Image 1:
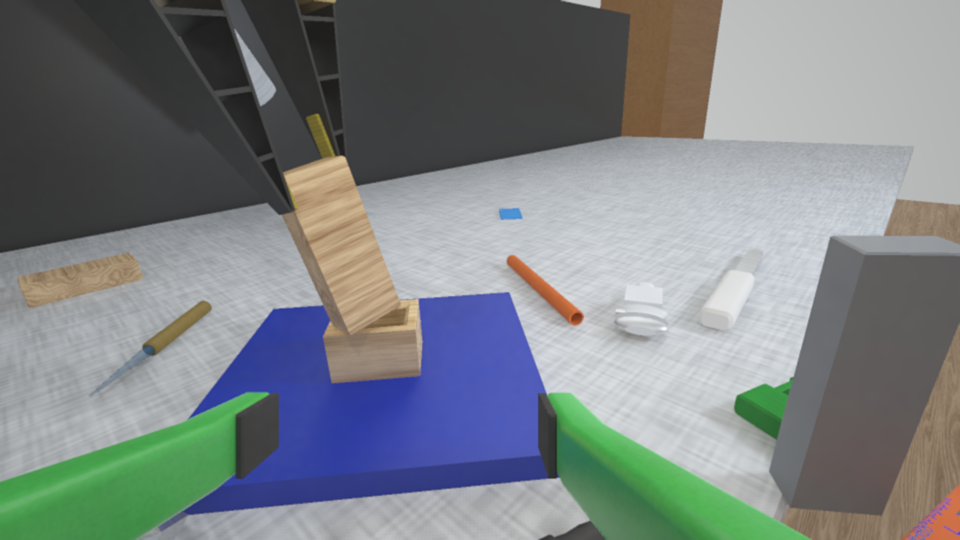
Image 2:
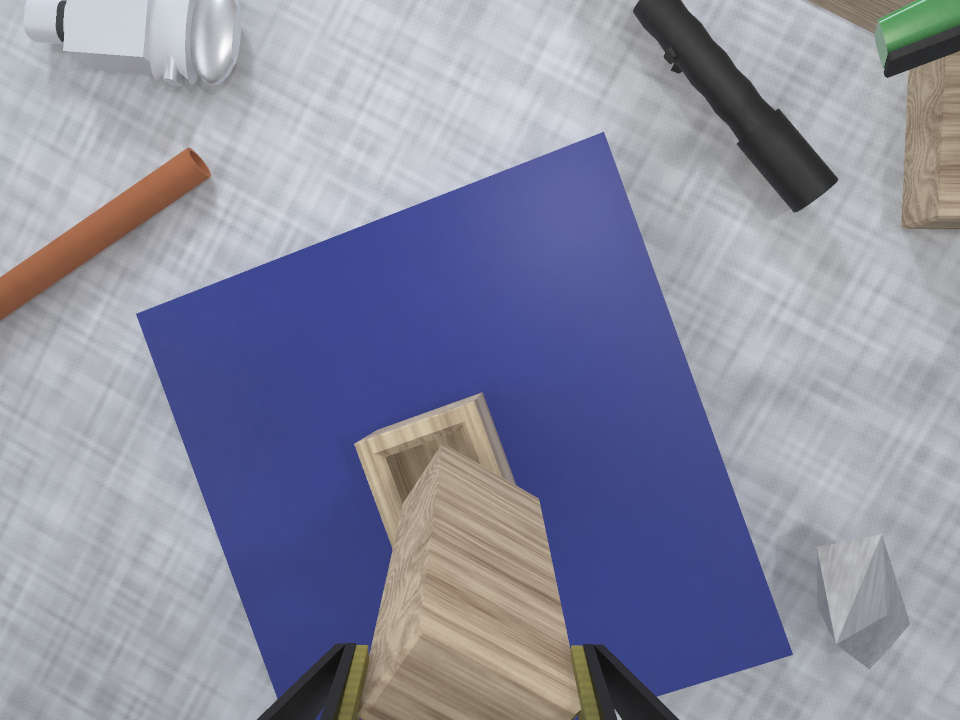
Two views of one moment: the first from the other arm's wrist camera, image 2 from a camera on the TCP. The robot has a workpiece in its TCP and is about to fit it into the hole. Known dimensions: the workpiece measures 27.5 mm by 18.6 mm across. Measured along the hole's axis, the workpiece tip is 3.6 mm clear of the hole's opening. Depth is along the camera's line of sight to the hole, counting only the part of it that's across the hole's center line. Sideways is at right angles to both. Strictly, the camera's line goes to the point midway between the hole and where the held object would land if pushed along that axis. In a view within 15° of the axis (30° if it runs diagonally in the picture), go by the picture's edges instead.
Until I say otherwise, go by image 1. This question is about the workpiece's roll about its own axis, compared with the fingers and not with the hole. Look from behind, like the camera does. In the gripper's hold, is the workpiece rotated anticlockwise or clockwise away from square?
It's rotated clockwise by 31 degrees.

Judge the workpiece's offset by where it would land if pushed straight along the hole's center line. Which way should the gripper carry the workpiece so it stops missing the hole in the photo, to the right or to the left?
It should carry it to the right.

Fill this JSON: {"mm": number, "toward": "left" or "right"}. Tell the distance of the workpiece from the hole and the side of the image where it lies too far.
{"mm": 3.0, "toward": "left"}

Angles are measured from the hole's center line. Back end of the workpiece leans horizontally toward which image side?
Left

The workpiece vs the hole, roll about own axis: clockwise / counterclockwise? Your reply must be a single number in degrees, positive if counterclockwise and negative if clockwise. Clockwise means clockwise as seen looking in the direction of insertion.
+37

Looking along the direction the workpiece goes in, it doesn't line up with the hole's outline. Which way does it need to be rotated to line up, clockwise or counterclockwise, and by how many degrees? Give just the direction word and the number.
clockwise 37

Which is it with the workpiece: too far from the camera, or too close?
Too close to the camera, 7.3 mm.

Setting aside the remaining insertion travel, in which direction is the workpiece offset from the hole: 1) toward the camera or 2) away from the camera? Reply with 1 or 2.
1
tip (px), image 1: [367, 316]
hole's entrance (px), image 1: [374, 315]
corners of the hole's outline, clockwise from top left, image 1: [347, 308], [406, 304], [403, 323], [339, 328]
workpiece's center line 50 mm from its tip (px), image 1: [326, 217]
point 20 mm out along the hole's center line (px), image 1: [368, 278]
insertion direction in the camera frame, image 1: [0.04, 0.93, 0.37]
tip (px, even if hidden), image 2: [470, 499]
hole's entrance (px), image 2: [441, 500]
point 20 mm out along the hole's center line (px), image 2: [429, 521]
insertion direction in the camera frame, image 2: [0.09, -0.04, 1.00]
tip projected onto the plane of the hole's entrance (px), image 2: [472, 496]
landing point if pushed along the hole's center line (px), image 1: [368, 323]
